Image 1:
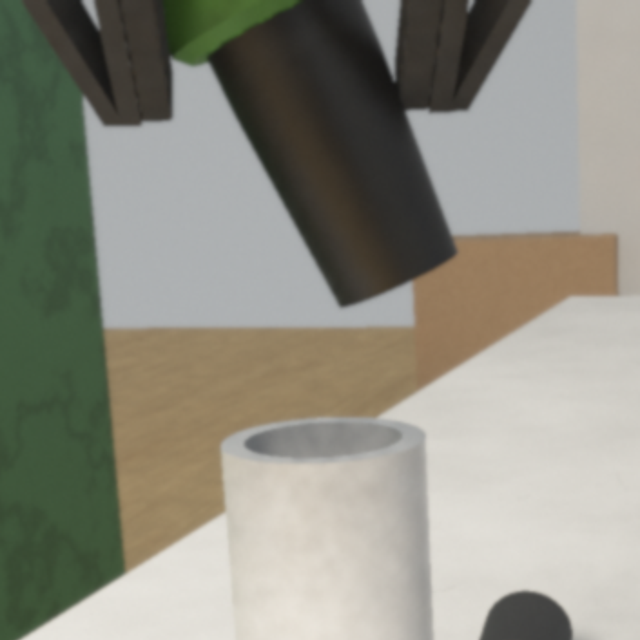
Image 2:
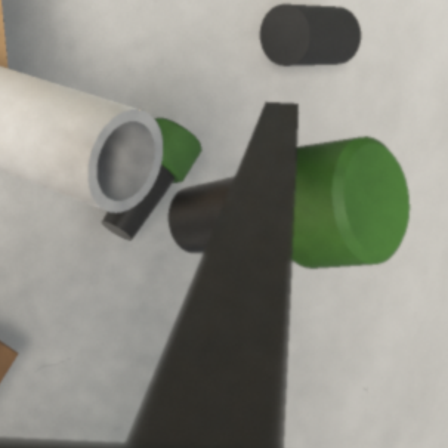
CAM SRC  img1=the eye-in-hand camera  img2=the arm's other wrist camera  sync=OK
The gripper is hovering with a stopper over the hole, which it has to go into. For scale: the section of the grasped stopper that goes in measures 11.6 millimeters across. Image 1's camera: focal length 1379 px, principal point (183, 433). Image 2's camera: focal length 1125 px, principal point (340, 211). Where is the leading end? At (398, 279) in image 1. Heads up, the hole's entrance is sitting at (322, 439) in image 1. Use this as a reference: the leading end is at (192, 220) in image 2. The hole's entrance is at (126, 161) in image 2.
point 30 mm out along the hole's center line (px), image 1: (299, 29)
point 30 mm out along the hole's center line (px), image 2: (293, 218)
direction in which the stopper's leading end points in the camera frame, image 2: [-0.79, 0.08, 0.60]
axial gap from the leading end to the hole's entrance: 12 mm
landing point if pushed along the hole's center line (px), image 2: (132, 198)
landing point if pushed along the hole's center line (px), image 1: (404, 431)
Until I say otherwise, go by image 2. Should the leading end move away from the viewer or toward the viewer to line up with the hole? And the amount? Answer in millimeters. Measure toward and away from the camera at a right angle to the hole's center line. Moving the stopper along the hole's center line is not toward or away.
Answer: toward, 4 mm
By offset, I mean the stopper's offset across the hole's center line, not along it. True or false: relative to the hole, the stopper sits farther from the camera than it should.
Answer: True
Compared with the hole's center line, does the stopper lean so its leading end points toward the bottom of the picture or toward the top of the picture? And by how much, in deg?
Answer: down, 19°
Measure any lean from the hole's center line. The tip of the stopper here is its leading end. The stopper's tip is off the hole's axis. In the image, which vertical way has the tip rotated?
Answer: Down
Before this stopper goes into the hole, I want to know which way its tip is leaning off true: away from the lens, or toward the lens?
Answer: Away from the lens
